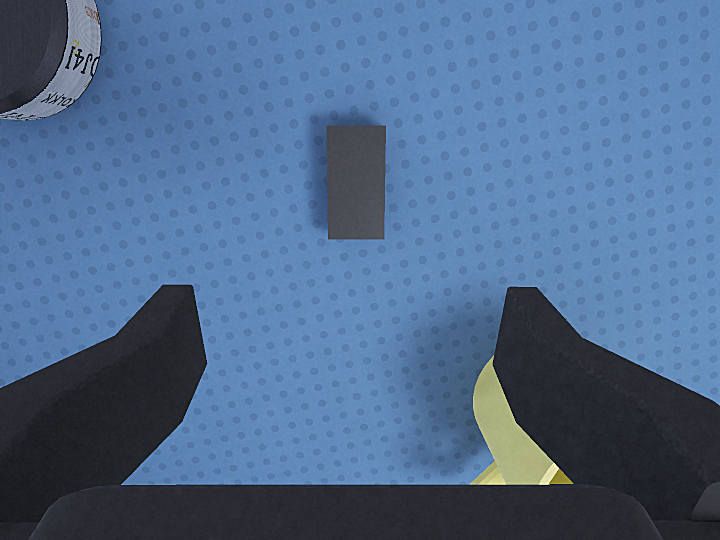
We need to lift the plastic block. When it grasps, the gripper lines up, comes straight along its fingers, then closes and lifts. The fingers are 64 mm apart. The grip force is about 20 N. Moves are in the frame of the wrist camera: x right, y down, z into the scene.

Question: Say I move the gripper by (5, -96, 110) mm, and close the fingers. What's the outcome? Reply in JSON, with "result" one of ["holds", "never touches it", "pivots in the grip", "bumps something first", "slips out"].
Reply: {"result": "never touches it"}

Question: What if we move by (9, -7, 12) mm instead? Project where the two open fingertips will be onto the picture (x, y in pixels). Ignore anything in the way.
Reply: (255, 292) and (520, 294)

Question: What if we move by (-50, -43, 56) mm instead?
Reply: (110, 177) and (302, 179)
